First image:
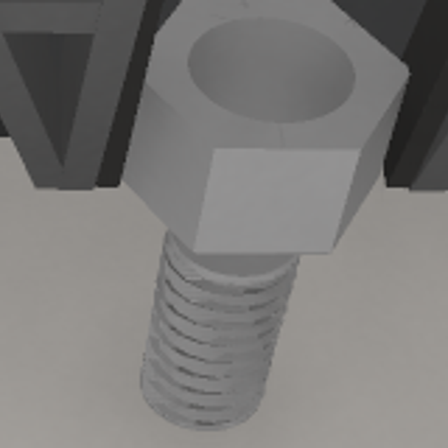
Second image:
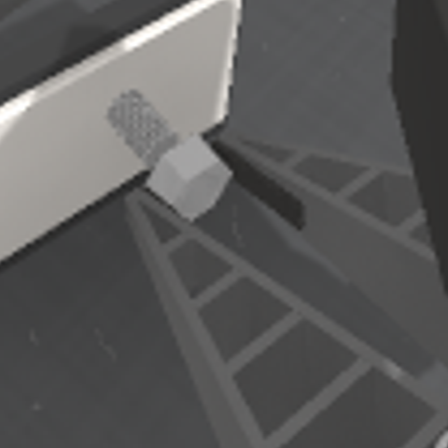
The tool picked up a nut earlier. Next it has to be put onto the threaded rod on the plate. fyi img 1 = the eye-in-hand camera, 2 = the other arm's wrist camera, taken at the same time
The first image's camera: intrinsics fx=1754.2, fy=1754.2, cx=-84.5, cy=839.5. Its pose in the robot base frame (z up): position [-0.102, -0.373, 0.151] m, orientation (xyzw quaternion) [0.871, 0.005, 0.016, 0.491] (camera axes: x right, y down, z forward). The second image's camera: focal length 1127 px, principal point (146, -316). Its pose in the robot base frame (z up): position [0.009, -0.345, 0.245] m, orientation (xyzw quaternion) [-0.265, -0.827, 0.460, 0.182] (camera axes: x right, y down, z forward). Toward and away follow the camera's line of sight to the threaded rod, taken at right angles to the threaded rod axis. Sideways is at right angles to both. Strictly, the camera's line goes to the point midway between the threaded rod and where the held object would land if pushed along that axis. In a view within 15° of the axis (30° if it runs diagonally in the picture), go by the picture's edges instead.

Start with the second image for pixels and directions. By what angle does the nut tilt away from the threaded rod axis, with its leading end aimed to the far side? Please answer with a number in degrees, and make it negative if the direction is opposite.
0

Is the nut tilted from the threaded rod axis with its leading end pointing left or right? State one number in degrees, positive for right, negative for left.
0

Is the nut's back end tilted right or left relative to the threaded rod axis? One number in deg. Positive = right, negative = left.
0
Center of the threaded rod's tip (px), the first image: (235, 233)
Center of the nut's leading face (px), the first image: (246, 178)
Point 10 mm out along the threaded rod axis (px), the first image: (269, 77)
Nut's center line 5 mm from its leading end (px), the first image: (264, 99)
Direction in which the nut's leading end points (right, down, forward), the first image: [-0.03, 0.52, 0.86]
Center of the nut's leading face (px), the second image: (175, 166)
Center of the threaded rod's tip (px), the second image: (162, 151)
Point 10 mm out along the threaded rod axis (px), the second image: (198, 192)
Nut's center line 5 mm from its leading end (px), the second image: (193, 186)
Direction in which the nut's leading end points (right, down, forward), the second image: [-0.60, -0.43, 0.67]
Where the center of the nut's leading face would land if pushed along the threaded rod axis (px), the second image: (162, 151)
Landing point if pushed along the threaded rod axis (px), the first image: (234, 232)
